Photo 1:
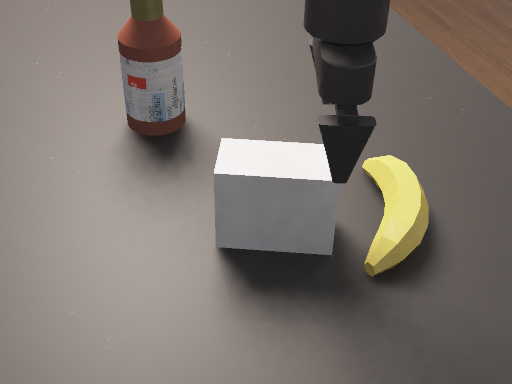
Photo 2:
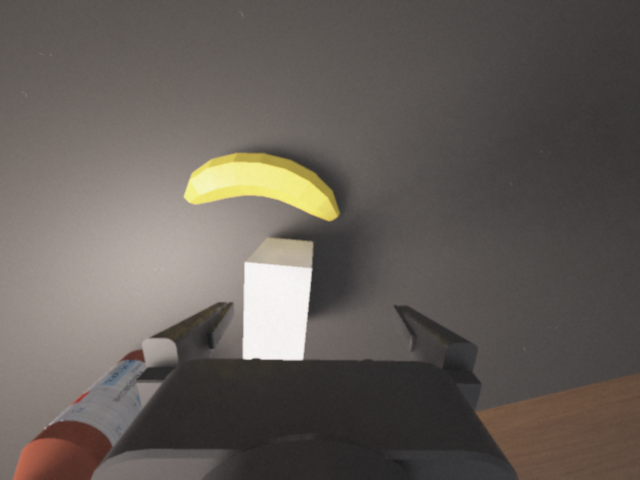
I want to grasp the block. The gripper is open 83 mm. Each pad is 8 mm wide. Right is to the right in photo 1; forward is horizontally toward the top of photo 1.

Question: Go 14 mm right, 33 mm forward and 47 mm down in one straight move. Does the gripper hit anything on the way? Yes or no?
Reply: No
